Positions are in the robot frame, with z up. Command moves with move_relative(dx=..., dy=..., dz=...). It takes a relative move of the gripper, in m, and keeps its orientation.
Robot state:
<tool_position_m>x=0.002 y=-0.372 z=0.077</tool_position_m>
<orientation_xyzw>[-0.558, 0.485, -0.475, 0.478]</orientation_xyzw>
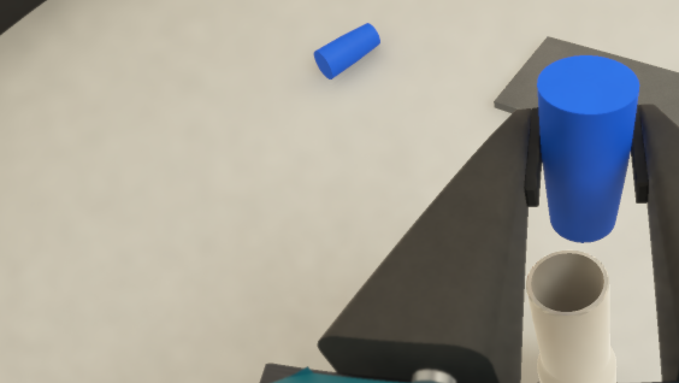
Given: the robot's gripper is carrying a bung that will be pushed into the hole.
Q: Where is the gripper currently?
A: x=0.002 y=-0.372 z=0.077
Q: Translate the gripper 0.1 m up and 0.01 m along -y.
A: move_relative(dx=0.000, dy=-0.010, dz=0.100)
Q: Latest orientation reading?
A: [-0.558, 0.485, -0.475, 0.478]
